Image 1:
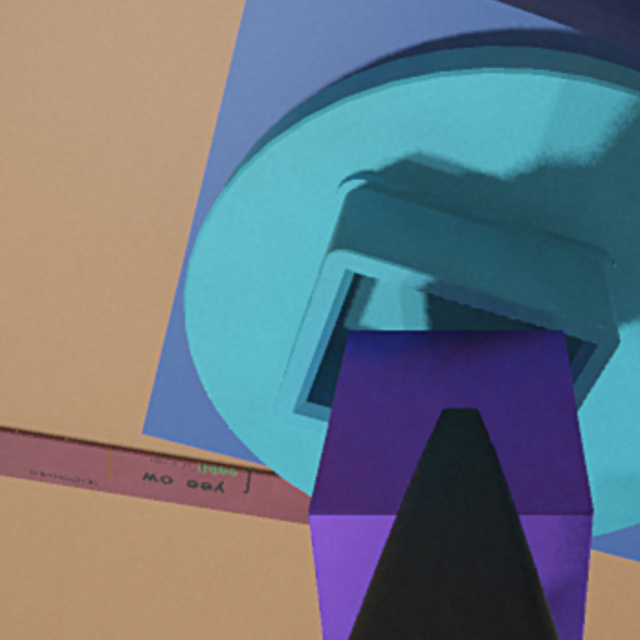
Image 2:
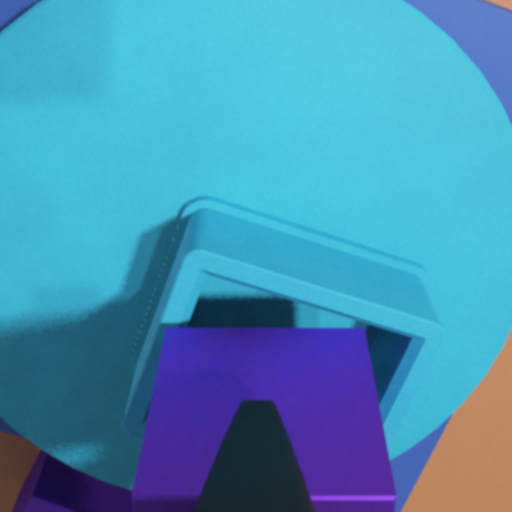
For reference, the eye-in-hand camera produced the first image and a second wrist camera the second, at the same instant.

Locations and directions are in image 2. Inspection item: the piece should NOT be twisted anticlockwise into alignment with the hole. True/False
True
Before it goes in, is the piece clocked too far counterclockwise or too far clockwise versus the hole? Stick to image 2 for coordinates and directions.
counterclockwise
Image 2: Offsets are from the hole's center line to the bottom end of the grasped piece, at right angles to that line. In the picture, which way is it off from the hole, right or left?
left
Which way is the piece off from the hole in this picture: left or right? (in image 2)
left
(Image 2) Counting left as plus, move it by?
-3.6 mm
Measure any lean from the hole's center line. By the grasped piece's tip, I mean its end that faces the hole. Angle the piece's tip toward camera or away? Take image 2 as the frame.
away
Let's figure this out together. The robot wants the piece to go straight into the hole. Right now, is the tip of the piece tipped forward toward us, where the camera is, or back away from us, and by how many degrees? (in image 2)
Forward toward us, 4.8 degrees.
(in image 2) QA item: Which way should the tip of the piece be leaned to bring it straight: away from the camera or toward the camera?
The tip should be leaned 4.8° away from the camera.
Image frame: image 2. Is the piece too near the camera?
Yes
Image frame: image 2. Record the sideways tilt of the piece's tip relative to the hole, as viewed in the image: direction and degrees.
Right, 1.6°
